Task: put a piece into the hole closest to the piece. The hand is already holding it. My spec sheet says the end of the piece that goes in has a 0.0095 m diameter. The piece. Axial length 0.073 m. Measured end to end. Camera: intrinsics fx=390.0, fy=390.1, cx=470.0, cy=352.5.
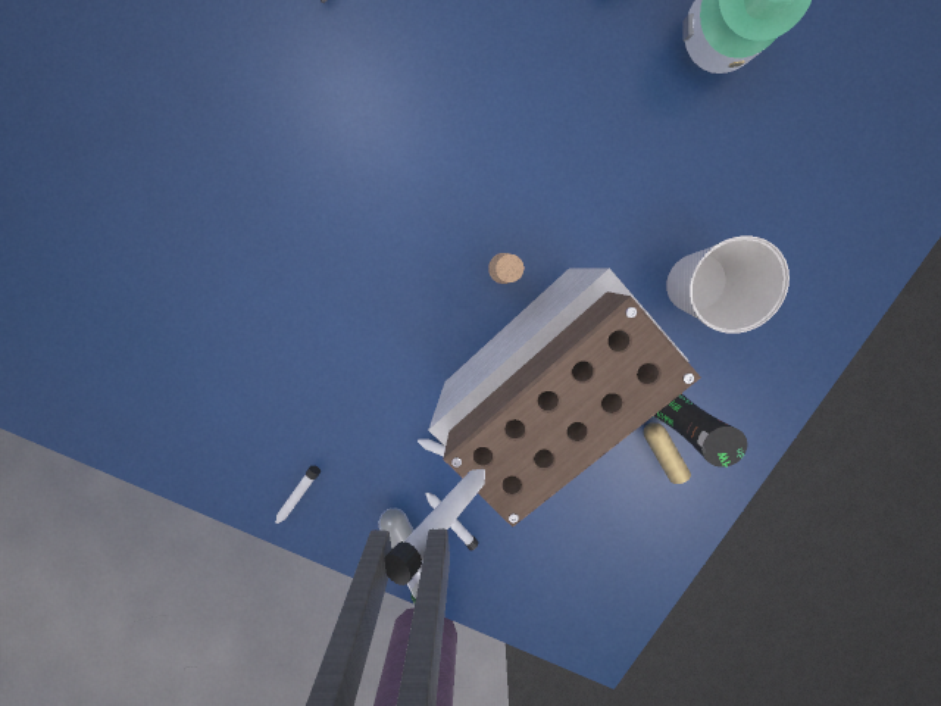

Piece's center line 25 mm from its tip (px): [460, 496]
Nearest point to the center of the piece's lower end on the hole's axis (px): [482, 468]
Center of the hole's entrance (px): [482, 457]
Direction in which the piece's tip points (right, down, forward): [0.44, -0.21, 0.87]
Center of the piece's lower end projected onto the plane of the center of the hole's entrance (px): [483, 459]
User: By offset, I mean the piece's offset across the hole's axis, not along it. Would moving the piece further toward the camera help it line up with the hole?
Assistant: Yes
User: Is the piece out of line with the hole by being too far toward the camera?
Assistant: No
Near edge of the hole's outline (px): [482, 447]
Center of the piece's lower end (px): [483, 470]
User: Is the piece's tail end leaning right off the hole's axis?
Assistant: No
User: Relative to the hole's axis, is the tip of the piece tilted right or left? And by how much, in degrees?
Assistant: 24 degrees right
